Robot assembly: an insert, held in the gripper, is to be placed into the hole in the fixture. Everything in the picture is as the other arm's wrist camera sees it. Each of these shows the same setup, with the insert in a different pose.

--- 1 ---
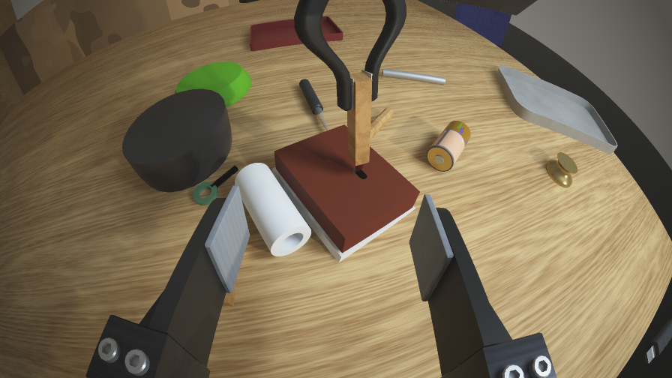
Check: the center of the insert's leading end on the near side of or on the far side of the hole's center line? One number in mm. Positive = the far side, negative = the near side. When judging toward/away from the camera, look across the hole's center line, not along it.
+0.6
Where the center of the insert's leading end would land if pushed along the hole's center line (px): (357, 172)
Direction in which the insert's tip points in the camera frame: [0.04, 0.70, 0.71]

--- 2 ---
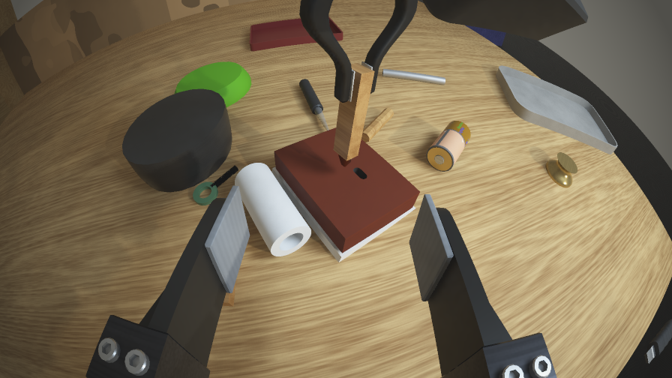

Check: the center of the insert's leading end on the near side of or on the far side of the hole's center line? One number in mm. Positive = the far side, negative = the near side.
-3.4
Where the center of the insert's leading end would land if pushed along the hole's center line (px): (342, 173)
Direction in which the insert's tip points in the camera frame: [-0.10, 0.69, 0.72]

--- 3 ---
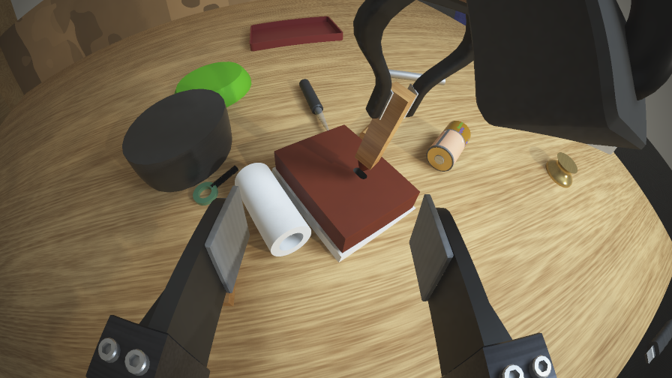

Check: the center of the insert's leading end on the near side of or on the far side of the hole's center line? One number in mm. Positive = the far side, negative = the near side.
-1.9
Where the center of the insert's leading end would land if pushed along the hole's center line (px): (360, 175)
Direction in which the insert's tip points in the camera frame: [-0.22, 0.51, 0.83]

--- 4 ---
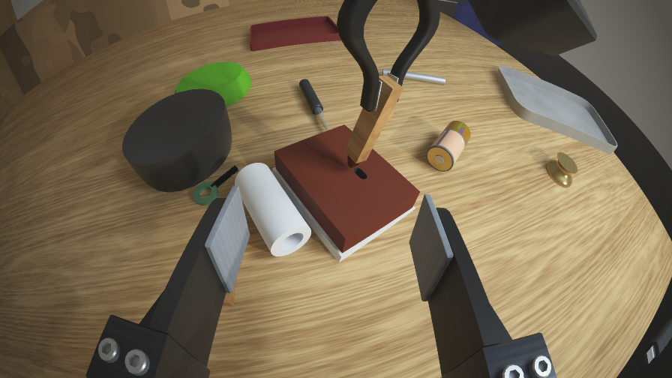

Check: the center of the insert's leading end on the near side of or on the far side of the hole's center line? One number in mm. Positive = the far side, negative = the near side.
+2.3
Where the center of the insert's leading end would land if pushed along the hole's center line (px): (349, 168)
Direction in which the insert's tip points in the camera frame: [-0.29, 0.62, 0.73]

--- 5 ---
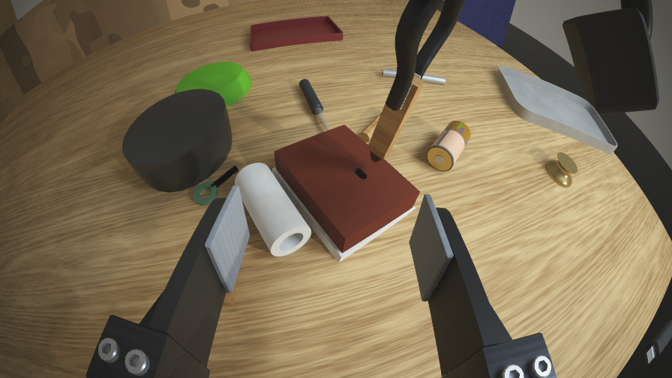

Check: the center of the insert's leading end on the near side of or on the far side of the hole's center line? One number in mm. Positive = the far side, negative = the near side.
+6.8
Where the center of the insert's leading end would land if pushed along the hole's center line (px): (371, 169)
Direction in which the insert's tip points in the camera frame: [-0.19, 0.56, 0.81]

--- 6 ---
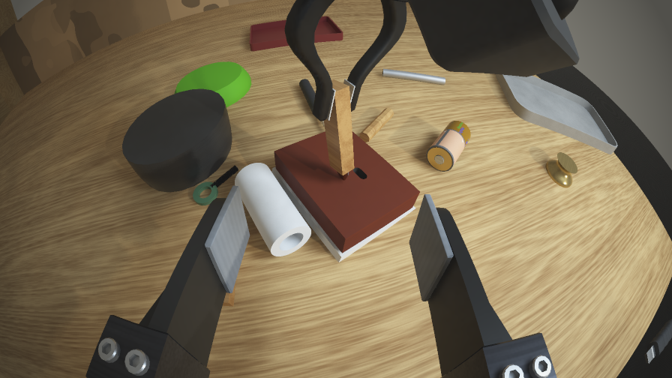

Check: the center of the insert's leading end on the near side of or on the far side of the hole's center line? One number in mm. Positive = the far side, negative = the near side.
-8.8
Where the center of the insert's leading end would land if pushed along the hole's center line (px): (343, 179)
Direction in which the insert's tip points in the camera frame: [0.09, 0.68, 0.73]
